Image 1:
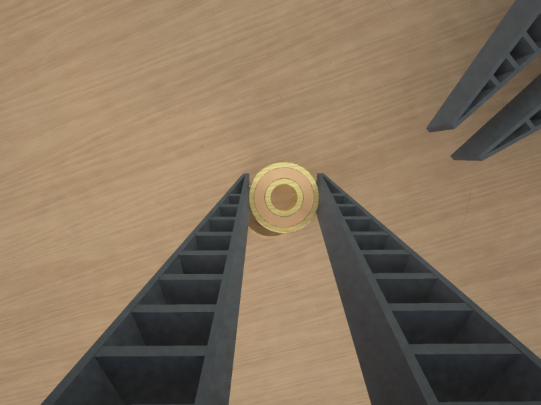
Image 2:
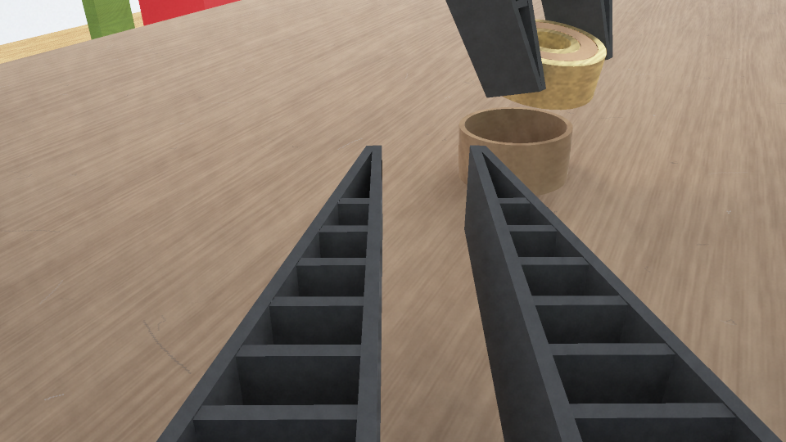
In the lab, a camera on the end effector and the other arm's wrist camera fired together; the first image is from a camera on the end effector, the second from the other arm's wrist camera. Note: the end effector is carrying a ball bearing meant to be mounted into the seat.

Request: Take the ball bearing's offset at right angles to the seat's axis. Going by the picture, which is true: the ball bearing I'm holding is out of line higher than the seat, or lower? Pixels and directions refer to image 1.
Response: higher
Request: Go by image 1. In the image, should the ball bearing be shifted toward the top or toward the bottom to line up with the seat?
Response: Toward the bottom
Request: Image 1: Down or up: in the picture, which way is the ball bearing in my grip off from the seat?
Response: up
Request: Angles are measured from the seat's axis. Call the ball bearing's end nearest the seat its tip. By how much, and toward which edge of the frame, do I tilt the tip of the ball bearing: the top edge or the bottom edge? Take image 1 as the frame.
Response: 12° toward the top edge
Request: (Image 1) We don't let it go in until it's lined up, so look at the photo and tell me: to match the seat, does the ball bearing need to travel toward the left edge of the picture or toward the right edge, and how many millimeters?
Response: Toward the left edge, 5.9 mm
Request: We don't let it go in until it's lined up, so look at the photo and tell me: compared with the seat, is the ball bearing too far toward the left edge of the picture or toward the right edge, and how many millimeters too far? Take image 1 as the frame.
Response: Toward the right edge, 5.9 mm
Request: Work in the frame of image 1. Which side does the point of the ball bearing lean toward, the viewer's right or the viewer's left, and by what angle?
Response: The viewer's left, 2°
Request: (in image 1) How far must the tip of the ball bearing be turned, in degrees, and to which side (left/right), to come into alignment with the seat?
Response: 2 degrees, right
